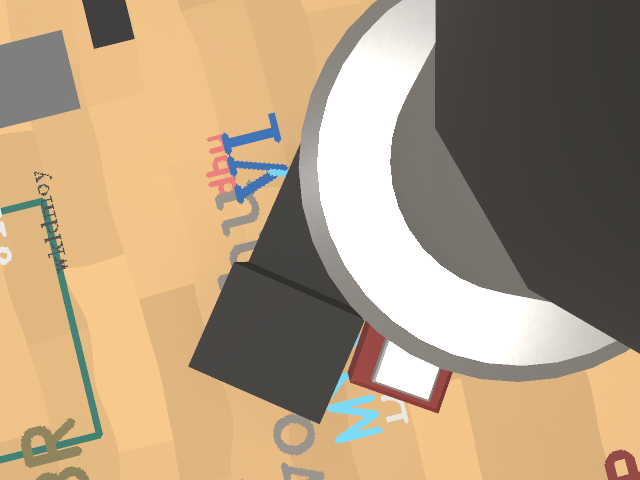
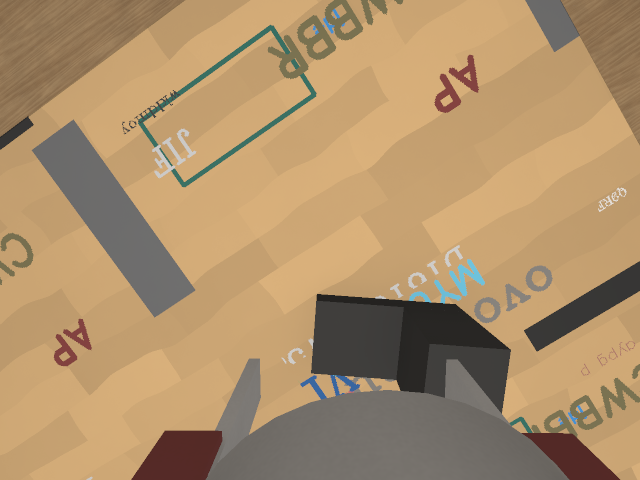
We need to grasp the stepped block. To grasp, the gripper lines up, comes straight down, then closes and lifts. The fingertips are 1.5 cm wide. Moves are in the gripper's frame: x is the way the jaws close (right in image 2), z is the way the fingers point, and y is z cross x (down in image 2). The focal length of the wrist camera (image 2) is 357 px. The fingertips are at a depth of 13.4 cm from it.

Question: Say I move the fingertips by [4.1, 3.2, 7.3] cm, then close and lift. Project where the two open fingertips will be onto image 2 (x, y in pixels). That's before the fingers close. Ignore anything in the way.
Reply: [353, 367] and [471, 367]

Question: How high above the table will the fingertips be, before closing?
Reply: 4.2 cm

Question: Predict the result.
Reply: A finger hits the stepped block on the way in.

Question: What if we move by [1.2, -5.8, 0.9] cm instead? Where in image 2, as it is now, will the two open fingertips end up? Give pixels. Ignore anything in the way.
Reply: [292, 221] and [474, 221]

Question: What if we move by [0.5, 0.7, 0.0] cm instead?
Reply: [274, 393] and [457, 394]

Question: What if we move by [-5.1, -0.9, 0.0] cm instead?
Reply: [124, 353] and [307, 354]

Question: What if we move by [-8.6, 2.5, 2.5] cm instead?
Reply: [86, 400] and [236, 401]
